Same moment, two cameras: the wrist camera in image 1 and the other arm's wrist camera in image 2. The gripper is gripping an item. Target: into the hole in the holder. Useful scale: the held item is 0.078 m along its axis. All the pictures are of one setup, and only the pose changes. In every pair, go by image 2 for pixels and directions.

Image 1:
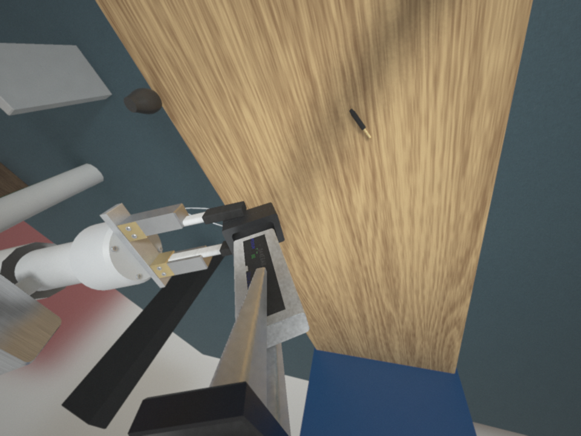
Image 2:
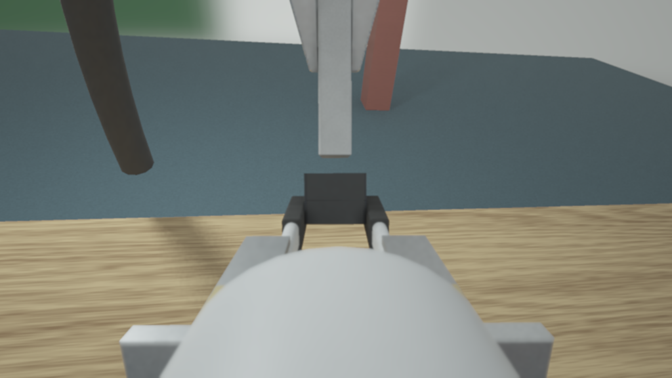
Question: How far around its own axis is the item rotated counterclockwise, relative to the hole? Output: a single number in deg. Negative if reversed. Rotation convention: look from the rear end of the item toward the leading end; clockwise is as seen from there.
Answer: 0
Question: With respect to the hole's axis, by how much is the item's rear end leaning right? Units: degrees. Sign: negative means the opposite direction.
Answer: 0
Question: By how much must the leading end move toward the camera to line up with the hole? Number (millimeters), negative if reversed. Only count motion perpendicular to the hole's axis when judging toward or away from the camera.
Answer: 0
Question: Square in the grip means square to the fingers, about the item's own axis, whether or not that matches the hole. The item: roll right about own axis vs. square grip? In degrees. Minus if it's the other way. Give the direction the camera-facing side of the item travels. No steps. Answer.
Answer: 0
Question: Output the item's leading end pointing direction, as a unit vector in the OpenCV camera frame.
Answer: [0.00, 1.00, 0.04]

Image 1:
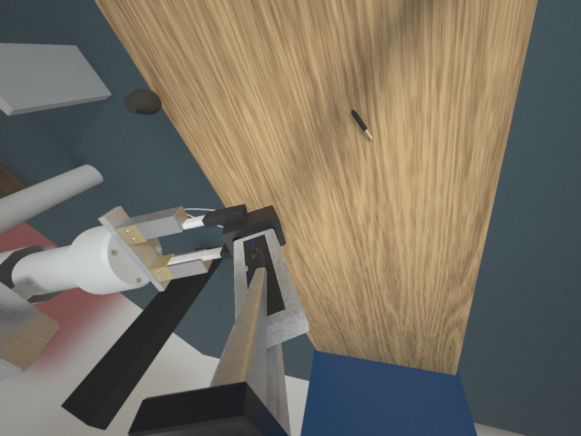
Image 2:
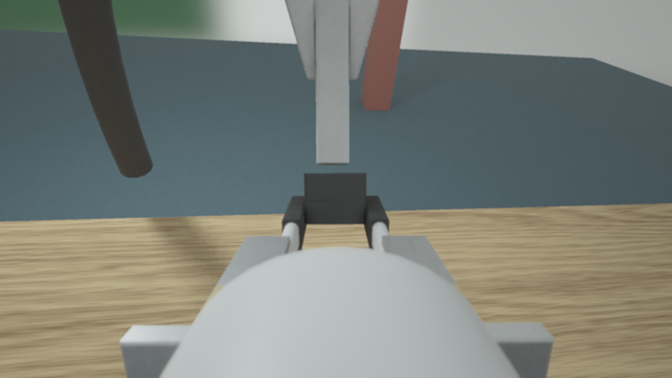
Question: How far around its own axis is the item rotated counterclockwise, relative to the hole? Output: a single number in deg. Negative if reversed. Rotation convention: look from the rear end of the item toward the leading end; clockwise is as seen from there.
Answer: 0
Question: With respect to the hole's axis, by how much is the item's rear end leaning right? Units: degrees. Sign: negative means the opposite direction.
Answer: 0
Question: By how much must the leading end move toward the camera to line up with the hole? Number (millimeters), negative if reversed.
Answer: 0
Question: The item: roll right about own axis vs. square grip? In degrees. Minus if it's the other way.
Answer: 0
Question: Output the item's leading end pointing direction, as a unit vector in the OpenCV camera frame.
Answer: [0.01, 1.00, 0.04]

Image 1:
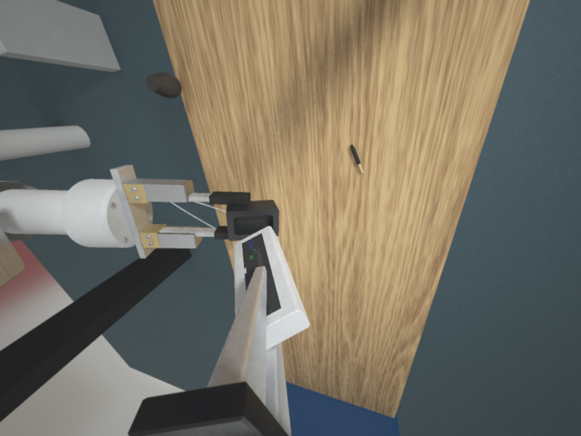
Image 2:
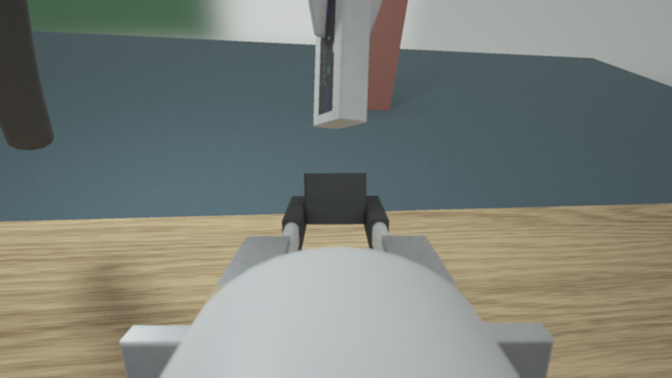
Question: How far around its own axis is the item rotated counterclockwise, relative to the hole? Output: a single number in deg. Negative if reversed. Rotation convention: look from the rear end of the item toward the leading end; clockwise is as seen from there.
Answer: +27
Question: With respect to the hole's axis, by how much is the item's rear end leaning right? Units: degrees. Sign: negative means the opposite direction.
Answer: +2
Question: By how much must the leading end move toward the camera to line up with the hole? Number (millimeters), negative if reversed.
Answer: -1
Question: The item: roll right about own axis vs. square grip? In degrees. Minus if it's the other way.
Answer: +11
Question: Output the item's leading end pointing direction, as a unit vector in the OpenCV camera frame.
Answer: [-0.03, 1.00, 0.04]

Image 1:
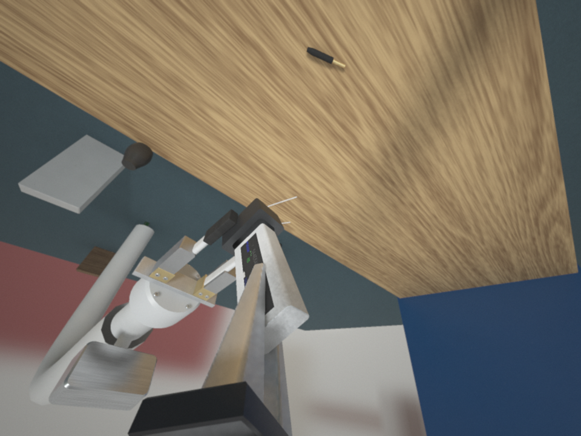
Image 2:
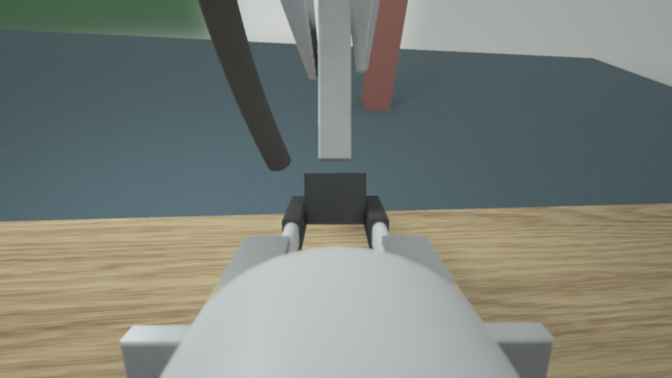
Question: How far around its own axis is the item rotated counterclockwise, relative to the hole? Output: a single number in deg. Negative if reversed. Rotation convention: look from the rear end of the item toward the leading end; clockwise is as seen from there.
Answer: 0
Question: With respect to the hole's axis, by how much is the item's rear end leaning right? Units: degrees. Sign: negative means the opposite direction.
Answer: 0
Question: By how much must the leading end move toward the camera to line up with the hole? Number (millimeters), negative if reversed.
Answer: +1
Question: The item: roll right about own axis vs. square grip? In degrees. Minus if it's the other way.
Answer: +29
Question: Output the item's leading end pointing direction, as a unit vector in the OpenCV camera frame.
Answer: [0.00, 1.00, 0.04]
